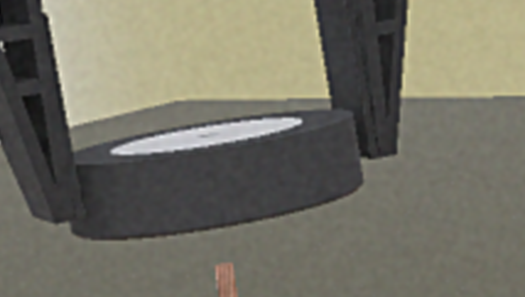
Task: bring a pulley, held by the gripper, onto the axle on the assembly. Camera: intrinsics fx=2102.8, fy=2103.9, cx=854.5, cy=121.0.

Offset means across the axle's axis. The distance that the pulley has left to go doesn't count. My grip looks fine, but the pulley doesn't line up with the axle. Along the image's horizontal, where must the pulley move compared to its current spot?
To the left of it.

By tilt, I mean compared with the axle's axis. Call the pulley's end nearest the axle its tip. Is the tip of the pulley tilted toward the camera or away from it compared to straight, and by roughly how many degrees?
Toward the camera, 2°

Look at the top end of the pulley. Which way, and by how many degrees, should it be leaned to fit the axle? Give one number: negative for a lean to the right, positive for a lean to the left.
-2°

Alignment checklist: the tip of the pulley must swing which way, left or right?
left
